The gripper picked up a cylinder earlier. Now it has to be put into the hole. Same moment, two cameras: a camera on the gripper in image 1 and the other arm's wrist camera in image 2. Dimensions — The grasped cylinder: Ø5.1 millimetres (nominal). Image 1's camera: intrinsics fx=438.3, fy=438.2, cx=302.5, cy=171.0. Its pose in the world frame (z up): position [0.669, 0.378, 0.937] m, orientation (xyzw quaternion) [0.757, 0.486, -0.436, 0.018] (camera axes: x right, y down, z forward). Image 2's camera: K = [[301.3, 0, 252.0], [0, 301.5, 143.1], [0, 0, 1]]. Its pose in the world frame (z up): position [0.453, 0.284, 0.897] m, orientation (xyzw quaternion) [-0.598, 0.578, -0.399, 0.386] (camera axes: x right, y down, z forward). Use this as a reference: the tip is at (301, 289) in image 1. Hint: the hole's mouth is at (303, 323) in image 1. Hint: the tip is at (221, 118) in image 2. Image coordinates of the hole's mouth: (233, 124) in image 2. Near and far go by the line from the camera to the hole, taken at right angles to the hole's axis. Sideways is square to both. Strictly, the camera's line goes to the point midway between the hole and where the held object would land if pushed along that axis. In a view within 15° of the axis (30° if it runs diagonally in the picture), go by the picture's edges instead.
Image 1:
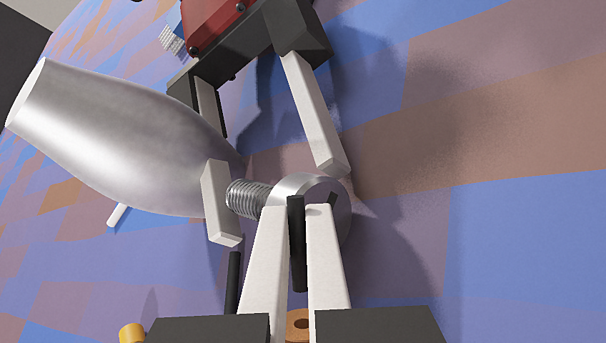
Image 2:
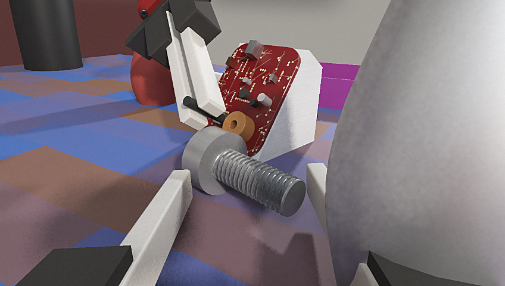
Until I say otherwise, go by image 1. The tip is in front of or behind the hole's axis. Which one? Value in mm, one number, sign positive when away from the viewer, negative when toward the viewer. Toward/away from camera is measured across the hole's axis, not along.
1

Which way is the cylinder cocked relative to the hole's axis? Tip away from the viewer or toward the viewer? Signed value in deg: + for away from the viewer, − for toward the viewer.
-6

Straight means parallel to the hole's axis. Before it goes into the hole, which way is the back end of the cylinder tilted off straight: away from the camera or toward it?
The back end is tilted 6° away from the camera.

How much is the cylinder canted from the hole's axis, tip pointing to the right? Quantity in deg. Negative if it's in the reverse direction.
0

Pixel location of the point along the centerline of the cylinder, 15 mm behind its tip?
(298, 239)

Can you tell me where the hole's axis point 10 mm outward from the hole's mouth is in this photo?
(301, 292)

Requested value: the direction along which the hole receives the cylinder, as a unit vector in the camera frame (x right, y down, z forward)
[0.05, 0.97, 0.23]

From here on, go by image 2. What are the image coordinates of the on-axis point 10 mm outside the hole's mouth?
(222, 118)

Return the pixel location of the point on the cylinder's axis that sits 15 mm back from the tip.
(203, 109)

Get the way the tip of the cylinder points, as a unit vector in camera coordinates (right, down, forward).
[0.53, 0.24, 0.81]

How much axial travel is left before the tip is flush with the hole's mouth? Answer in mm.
11 mm

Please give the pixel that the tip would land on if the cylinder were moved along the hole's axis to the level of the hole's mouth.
(233, 125)

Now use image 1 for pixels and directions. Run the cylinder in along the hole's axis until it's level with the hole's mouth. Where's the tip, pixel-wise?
(303, 322)

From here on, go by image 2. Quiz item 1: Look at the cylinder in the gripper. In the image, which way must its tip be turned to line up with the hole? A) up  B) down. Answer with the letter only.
B

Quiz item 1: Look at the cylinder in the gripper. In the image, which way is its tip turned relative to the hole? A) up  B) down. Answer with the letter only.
A
